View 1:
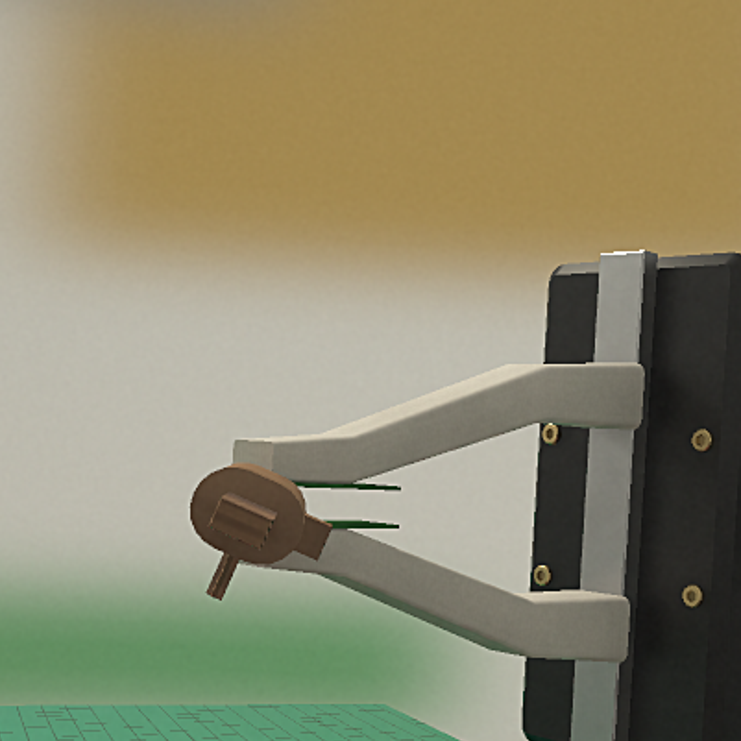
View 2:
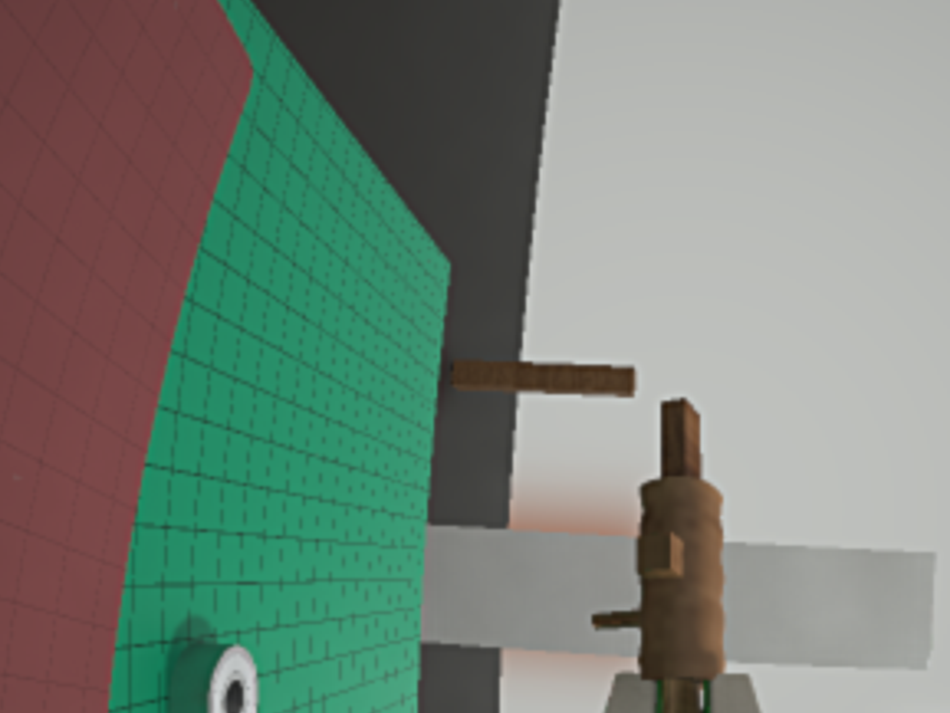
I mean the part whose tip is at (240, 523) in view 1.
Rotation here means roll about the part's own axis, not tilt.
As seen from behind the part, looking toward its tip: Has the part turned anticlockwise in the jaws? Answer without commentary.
Yes
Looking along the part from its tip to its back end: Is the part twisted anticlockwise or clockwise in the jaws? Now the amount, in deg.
20° clockwise
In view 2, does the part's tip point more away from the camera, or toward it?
Away
